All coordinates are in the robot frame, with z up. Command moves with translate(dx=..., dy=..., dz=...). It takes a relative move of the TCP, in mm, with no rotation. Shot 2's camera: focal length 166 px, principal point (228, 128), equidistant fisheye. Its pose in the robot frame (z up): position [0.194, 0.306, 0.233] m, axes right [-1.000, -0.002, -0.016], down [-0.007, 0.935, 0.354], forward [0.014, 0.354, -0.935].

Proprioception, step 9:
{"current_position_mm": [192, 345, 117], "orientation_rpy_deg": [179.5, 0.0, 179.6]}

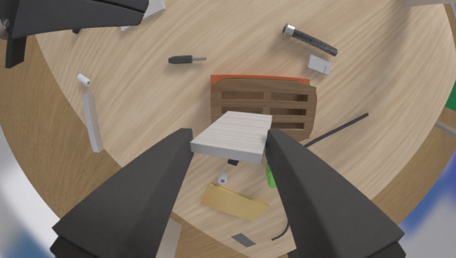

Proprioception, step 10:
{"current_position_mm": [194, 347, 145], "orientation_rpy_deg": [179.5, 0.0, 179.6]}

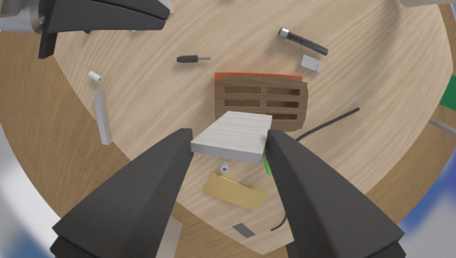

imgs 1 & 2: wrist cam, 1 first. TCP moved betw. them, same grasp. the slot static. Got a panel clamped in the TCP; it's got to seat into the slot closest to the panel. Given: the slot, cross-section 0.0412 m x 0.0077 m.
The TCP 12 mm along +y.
translate(dx=0, dy=12, dz=0)
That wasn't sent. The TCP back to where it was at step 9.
translate(dx=-2, dy=-2, dz=-28)
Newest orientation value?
[179.5, 0.0, 179.6]
